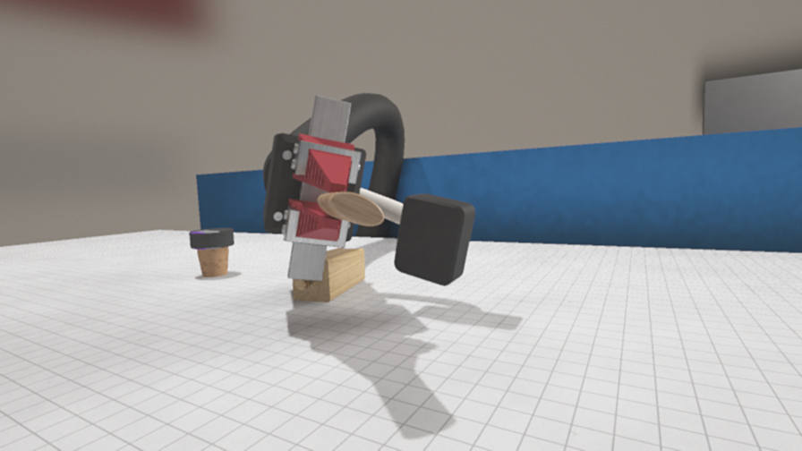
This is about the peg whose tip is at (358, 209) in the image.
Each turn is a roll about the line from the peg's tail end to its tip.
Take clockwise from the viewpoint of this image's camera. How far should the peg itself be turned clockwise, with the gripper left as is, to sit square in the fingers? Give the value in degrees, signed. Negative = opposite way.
-14

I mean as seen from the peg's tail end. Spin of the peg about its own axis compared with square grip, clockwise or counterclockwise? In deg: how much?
counterclockwise, 14°
